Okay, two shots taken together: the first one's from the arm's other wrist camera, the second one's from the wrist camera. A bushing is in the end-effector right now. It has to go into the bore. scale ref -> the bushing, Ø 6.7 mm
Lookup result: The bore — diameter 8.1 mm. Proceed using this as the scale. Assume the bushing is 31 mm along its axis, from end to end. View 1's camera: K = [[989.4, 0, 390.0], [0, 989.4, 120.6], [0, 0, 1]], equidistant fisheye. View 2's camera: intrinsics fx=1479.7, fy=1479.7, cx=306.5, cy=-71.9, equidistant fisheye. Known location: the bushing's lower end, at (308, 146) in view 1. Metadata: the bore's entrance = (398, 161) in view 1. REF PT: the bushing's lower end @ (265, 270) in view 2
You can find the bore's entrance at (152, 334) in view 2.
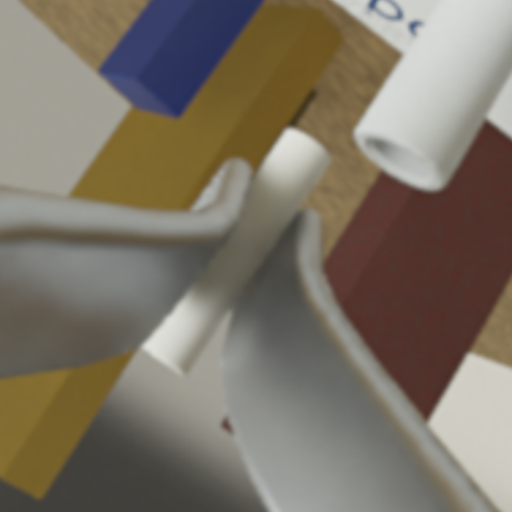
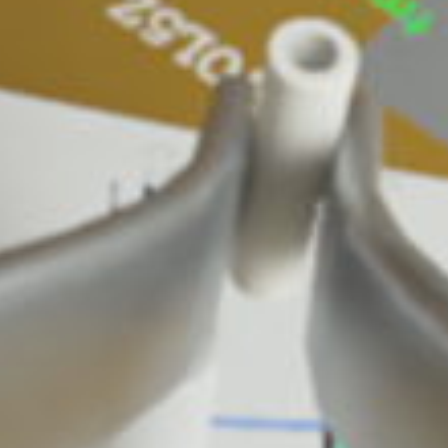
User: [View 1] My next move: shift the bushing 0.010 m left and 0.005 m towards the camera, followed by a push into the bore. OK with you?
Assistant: No. That move goes the wrong way. Shift the bushing 0.010 m right and 0.005 m towards the camera. Then guide it straight in.
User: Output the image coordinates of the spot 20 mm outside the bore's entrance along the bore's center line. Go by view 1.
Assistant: (309, 304)
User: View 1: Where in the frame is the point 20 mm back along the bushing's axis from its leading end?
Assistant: (216, 281)
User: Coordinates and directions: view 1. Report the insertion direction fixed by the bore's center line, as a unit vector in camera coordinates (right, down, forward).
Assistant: [0.51, -0.79, 0.34]
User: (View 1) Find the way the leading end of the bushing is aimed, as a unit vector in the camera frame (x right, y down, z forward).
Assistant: [0.52, -0.78, 0.34]
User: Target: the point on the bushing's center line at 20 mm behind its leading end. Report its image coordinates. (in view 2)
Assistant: (293, 141)
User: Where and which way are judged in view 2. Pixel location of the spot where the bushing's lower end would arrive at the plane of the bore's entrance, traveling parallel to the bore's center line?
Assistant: (262, 286)
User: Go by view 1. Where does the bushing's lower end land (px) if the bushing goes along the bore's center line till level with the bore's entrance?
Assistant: (321, 127)
